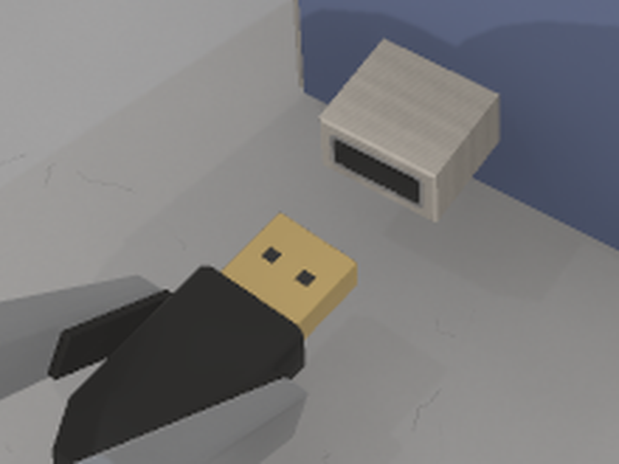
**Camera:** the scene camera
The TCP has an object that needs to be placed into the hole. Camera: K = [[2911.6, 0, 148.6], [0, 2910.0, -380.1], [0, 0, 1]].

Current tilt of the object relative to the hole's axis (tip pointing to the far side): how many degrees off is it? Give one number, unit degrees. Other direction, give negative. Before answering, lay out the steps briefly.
If it were straight, the object would be seen about 61° from end-on
It's seen about 64° from end-on
Its rear end leans 64 - 61 = 3° to the far side, so its tip points to the near side
So: -3

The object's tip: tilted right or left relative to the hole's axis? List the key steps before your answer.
Tip at (319, 247)
30 mm back along its center line: (154, 415)
If it were straight, that would be at (175, 429)
The difference has a component of 24.8 px left
At about 8.88 px/mm, that's 24.8 / 8.88 = 2.8 mm
Its rear end leans asin(2.8 / 30) = 5° that way, so its tip points right
So: Right

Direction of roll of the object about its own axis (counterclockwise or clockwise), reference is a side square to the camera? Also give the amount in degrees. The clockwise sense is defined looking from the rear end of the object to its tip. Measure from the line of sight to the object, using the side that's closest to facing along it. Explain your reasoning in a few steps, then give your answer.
Across its tip, its midline runs from (281, 221) to (358, 273)
Square to the camera, that would run from (284, 211) to (355, 283)
So it's rolled about 26° counterclockwise
So: Counterclockwise, 26°

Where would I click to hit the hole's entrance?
(376, 171)

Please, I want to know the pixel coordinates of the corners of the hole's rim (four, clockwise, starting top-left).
(333, 137), (419, 180), (419, 205), (334, 161)

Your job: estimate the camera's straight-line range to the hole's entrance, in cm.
36.4 cm

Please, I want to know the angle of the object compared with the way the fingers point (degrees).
32°

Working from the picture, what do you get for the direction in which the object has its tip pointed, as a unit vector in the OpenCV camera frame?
[0.66, -0.53, 0.53]

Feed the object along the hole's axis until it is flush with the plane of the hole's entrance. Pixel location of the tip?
(376, 175)

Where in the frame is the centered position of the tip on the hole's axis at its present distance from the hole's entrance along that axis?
(319, 243)
